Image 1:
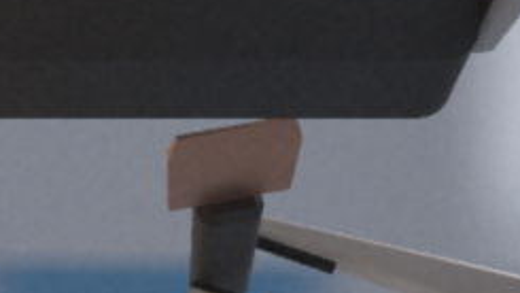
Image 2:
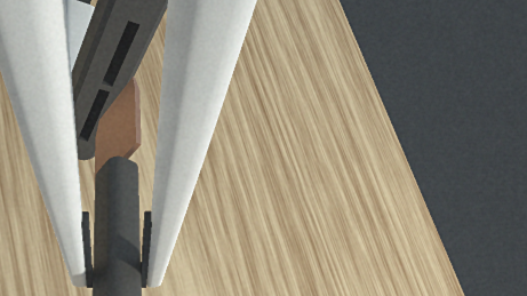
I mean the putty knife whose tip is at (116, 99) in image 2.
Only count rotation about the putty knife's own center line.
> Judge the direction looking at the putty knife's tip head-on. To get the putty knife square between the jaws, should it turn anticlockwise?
no
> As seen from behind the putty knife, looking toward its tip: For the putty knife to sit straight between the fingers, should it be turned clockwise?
no
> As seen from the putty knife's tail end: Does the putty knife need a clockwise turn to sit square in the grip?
no
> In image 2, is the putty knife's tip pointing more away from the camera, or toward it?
away
